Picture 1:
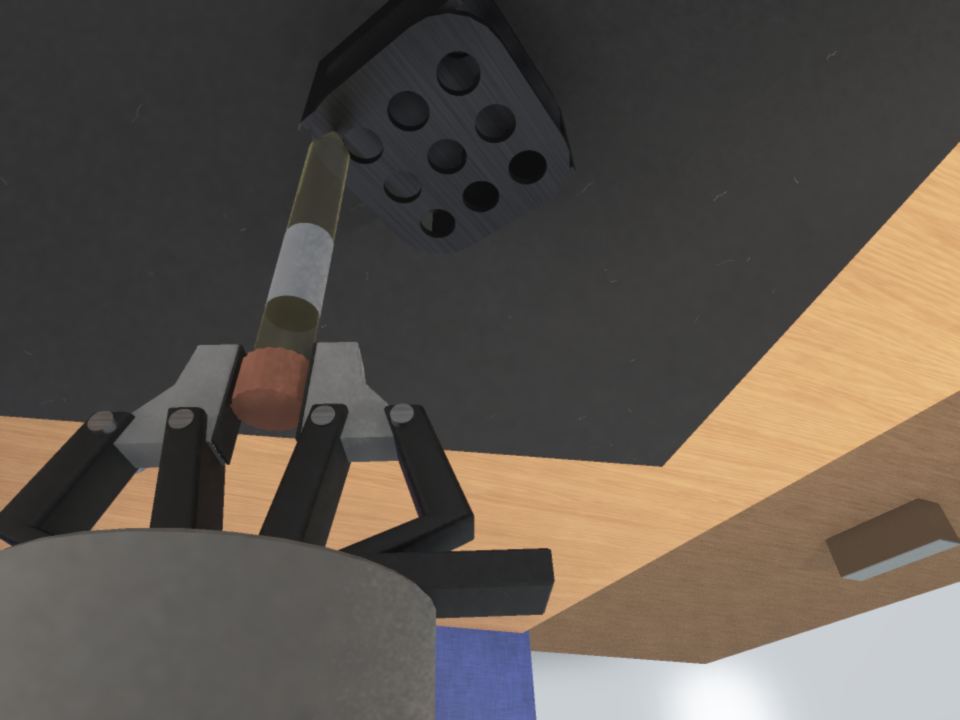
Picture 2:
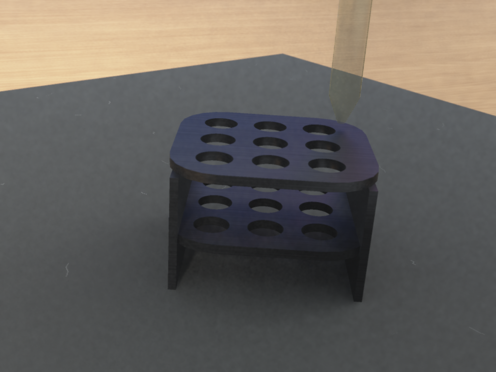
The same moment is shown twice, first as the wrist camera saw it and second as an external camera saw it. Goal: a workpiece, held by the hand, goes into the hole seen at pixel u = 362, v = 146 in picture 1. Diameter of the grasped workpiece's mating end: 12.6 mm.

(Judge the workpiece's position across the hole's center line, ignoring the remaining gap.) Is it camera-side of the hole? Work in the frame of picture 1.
Yes.
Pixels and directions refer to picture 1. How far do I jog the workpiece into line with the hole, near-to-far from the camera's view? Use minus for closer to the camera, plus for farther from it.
+2.0 mm
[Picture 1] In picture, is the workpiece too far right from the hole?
No
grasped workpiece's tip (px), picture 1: [333, 135]
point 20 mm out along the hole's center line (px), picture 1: [357, 180]
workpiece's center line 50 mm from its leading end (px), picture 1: [310, 234]
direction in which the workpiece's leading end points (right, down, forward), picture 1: [-0.04, -0.77, 0.63]
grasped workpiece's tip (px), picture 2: [341, 122]
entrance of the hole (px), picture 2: [319, 129]
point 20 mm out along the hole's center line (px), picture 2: [324, 81]
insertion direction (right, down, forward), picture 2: [-0.06, 0.92, 0.39]
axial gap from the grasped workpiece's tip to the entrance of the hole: 2.4 mm
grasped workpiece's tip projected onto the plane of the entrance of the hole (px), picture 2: [340, 128]
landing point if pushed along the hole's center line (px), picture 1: [334, 132]
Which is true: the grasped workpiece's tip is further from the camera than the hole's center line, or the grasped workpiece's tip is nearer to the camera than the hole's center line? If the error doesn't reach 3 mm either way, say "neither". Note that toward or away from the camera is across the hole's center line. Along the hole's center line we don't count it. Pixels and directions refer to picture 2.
further
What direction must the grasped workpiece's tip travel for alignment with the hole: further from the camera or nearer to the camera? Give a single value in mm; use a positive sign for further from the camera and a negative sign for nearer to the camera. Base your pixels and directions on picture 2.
-5.0
